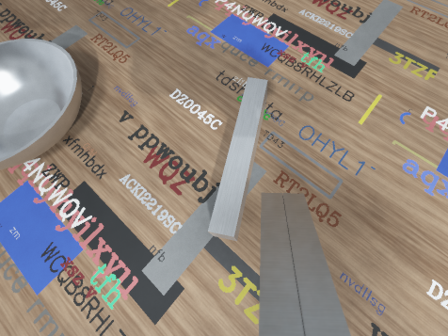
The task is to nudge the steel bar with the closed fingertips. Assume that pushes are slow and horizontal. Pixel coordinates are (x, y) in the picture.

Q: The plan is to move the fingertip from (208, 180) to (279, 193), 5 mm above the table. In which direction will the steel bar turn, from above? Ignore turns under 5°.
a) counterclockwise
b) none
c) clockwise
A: a
